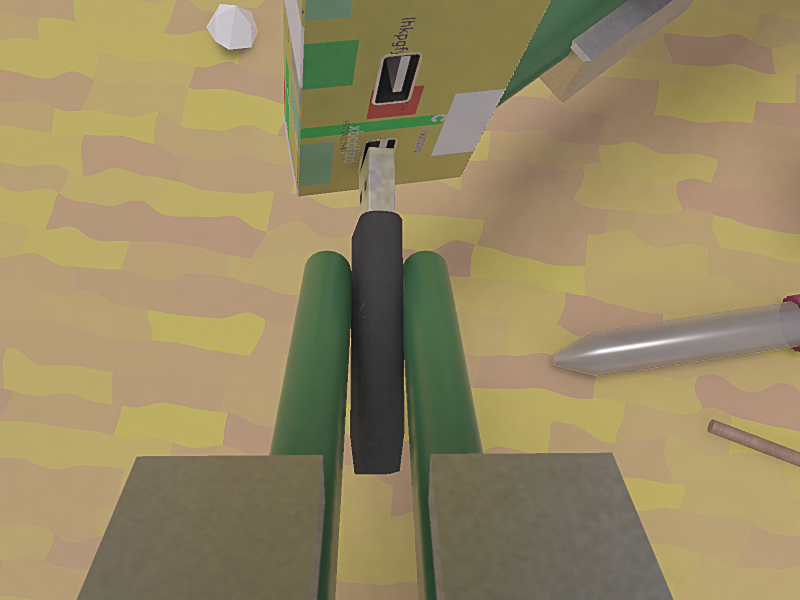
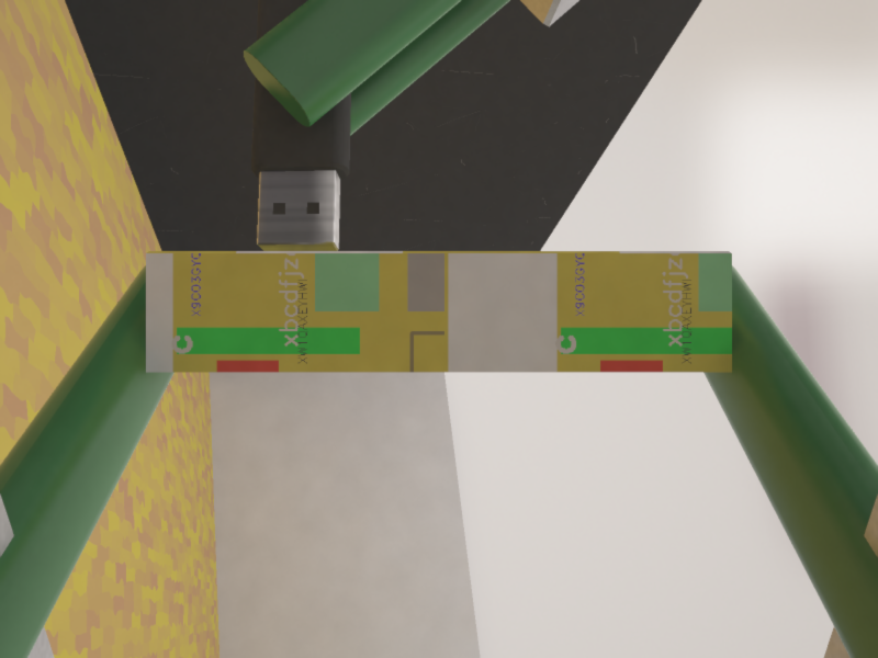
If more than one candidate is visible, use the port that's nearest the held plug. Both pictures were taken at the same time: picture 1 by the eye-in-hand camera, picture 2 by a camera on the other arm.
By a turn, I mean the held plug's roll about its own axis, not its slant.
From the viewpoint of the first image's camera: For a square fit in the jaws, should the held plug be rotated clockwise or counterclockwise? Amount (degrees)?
Counterclockwise, 9.4°

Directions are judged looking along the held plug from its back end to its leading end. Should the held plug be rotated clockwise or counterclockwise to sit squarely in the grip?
Counterclockwise

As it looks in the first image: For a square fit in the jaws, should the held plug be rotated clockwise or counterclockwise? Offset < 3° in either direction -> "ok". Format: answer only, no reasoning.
Counterclockwise

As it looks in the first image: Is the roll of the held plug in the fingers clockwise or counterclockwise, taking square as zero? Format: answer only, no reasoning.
Clockwise
